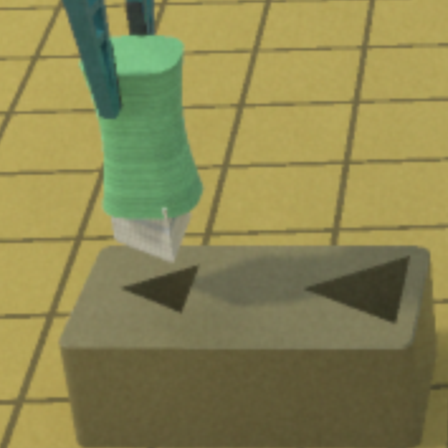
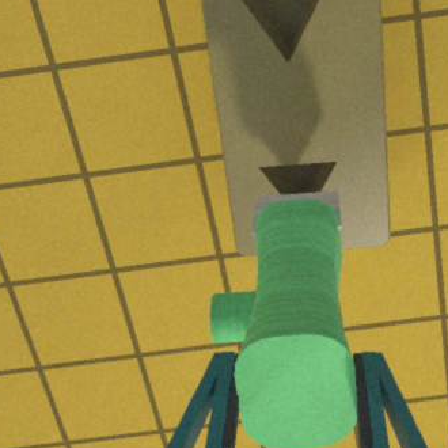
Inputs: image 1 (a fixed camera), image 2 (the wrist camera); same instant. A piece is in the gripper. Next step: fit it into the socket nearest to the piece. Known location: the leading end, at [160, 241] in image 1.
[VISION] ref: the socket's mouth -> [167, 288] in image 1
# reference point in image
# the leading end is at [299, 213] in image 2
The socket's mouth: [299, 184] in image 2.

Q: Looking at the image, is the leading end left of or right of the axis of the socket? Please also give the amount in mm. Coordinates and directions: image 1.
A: 0.0 mm
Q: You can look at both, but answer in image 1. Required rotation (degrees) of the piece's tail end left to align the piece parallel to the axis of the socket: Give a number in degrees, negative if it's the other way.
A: 0
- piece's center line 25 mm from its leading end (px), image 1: [149, 171]
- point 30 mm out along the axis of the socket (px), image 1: [155, 206]
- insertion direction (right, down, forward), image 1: [0.01, 0.89, 0.46]
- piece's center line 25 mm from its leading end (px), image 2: [298, 265]
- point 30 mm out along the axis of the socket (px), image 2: [299, 237]
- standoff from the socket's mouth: 17.3 mm
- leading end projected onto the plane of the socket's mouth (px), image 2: [299, 184]
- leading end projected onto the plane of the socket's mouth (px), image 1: [167, 288]
